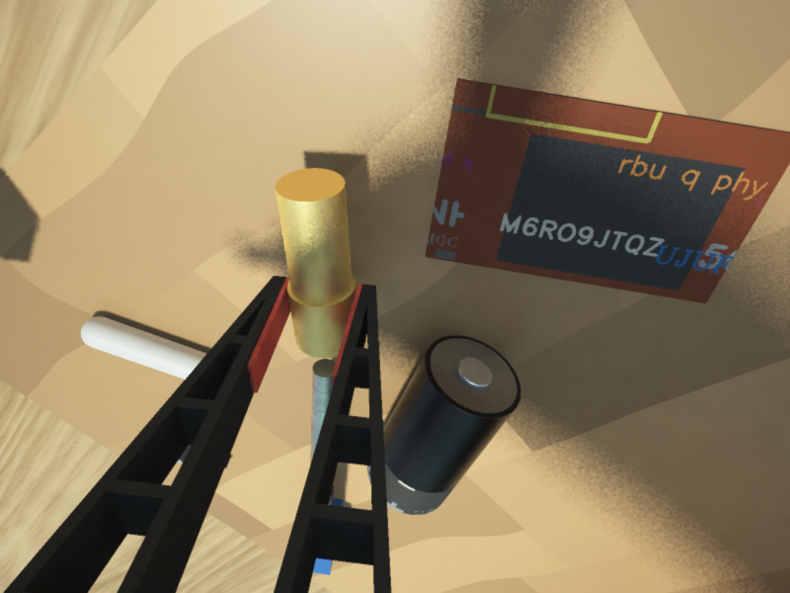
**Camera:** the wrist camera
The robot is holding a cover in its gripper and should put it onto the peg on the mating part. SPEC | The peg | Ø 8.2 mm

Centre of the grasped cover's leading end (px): [327, 335]
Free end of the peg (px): [325, 368]
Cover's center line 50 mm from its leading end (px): [311, 191]
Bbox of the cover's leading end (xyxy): [295, 314, 359, 358]
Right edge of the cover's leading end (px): [359, 334]
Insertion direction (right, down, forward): [-0.12, 0.77, 0.63]
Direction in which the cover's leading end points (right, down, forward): [0.00, 0.78, 0.63]
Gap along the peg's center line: 13 mm
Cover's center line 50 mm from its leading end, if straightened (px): [334, 193]
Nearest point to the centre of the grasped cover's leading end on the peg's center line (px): [326, 338]
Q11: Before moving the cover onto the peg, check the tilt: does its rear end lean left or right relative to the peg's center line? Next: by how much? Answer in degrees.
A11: Left, 7 deg
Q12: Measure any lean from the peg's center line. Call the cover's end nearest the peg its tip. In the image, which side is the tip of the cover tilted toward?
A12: Right
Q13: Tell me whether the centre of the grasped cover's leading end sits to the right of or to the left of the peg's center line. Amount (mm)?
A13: 0 mm
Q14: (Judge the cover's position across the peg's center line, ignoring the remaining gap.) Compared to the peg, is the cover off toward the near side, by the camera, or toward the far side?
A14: Toward the far side, 1 mm.
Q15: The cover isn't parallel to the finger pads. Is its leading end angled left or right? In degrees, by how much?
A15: Right, 2 deg
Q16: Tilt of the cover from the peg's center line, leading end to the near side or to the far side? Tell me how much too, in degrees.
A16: Near side, 1 deg
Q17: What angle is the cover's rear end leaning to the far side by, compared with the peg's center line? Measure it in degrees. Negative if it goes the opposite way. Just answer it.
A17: 1
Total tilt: 7 deg
